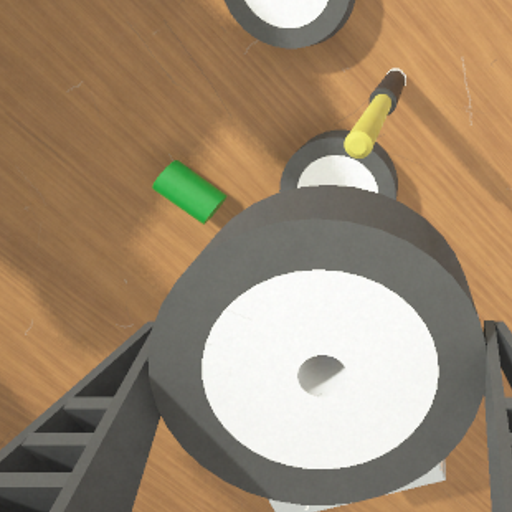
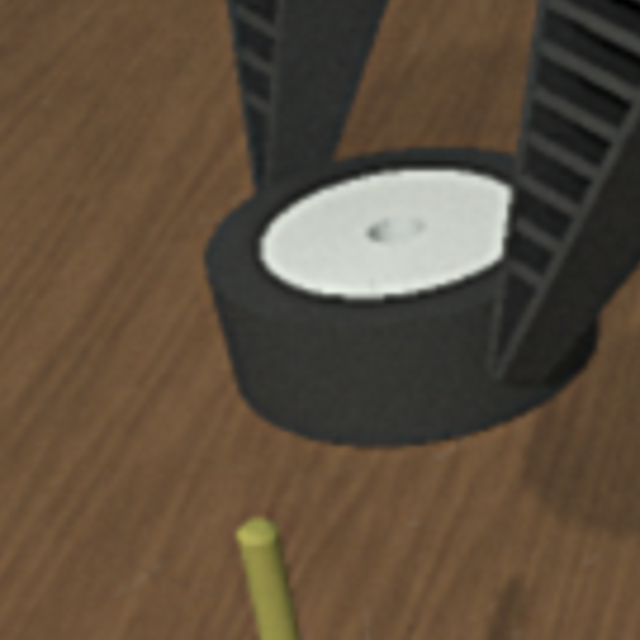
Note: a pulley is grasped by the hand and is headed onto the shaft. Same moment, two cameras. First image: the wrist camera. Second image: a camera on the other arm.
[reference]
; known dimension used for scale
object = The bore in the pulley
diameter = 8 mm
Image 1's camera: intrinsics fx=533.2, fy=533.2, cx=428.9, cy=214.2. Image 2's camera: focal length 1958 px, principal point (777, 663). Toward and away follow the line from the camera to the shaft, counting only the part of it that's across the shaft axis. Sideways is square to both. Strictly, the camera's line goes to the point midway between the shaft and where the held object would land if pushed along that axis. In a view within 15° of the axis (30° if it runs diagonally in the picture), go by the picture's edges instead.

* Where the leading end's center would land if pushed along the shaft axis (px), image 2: (434, 457)
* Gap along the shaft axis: 19.5 mm
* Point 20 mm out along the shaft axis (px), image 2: (232, 413)
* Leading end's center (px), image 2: (419, 349)
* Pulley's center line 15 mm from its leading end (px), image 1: (325, 360)
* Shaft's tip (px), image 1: (357, 146)
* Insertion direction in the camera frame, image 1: [0.00, -0.34, 0.94]
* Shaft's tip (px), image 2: (256, 526)
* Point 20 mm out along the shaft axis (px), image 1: (343, 171)
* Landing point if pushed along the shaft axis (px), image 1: (348, 272)
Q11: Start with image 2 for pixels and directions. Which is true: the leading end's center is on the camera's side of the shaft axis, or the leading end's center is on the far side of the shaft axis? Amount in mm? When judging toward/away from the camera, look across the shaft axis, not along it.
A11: Far side, 10.7 mm
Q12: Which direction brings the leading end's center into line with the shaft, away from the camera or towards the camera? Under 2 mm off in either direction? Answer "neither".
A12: Towards
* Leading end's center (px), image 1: (333, 316)
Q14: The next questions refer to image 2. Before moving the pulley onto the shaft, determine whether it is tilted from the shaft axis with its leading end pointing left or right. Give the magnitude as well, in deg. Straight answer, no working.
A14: Right, 3.0 degrees
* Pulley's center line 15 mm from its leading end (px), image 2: (401, 258)
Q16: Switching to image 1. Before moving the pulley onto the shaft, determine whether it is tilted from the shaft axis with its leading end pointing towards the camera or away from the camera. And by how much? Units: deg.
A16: Away, 2.7 degrees
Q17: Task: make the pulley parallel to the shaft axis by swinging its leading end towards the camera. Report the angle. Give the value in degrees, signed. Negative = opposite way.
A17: 2.7
